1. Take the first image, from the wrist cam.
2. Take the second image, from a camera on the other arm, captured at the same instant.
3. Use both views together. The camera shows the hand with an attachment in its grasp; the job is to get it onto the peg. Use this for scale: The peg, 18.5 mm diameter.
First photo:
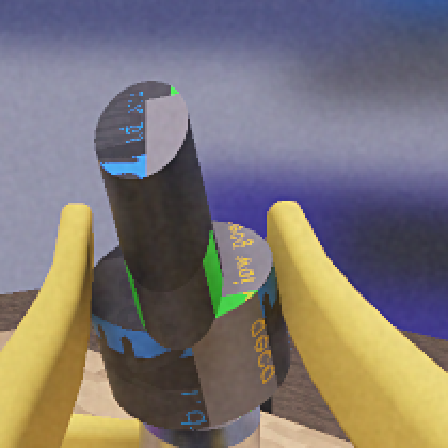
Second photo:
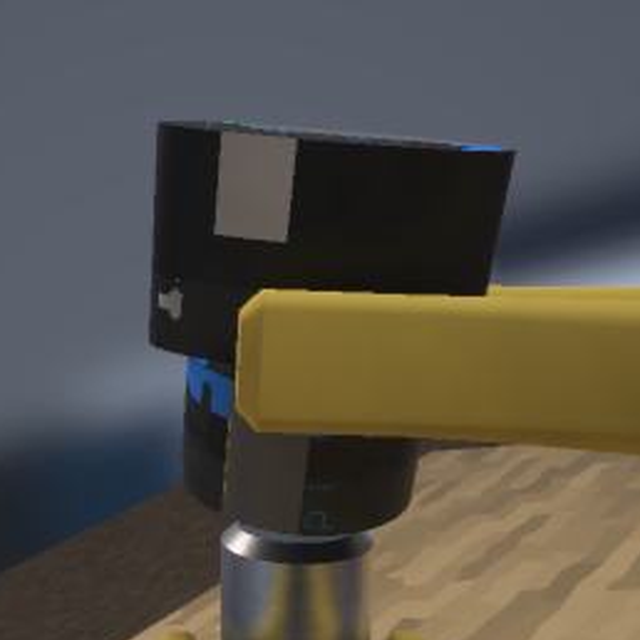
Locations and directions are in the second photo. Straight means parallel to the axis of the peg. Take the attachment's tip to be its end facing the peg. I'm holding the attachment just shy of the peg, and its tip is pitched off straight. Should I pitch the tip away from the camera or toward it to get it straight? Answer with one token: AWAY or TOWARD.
TOWARD
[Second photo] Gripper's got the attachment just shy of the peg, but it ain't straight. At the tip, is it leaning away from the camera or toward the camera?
Away
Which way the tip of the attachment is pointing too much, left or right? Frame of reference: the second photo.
It points too much to the left.
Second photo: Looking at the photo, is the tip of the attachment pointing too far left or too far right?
It's pointing too far left.
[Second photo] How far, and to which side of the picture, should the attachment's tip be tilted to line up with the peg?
5° to the right
